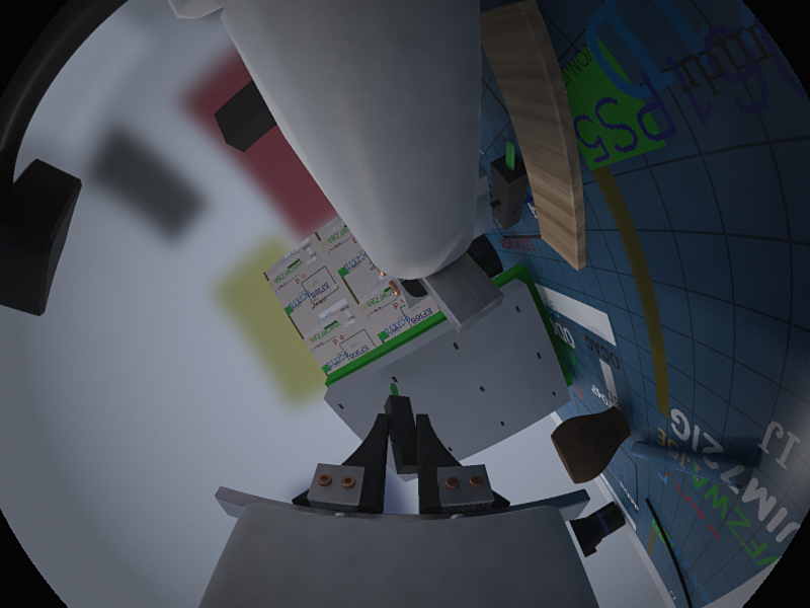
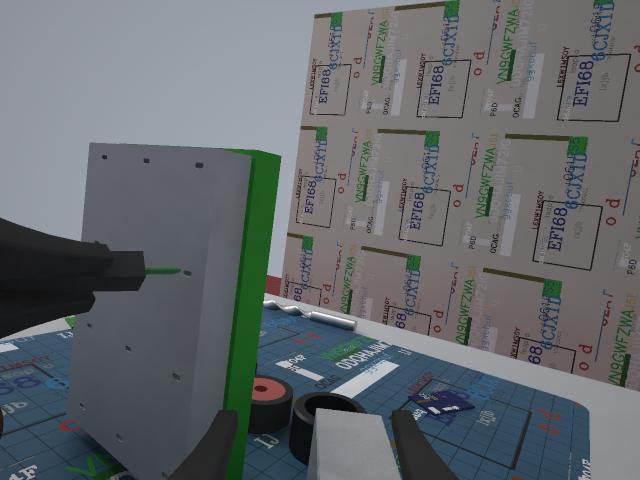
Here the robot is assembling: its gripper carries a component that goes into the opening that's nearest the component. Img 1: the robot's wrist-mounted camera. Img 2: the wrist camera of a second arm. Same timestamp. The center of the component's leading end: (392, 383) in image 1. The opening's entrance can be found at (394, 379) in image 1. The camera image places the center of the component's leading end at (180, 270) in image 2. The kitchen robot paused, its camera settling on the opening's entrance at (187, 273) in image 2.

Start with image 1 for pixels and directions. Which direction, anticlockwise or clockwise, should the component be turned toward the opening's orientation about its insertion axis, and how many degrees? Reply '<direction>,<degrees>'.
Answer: clockwise,39
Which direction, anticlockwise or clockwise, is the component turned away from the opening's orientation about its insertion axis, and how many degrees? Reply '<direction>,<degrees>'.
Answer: anticlockwise,39
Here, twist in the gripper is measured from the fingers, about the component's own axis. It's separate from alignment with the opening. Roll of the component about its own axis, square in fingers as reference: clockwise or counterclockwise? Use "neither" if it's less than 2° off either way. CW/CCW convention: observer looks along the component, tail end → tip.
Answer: Clockwise
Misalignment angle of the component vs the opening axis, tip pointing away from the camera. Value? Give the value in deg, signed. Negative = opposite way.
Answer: -13
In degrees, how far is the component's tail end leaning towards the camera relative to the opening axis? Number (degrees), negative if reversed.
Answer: -13
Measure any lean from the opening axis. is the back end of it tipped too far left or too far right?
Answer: right
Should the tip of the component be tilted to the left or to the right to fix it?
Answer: The tip should be tilted to the right.
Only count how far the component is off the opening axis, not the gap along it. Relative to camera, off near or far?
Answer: Far
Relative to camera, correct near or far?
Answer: Near
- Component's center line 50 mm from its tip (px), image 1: (409, 463)
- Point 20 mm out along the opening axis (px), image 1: (393, 400)
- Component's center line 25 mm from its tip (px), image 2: (102, 271)
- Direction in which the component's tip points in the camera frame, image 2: [0.81, 0.04, 0.59]
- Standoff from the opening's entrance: 3 mm
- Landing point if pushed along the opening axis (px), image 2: (187, 270)
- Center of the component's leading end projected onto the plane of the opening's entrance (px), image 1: (393, 380)
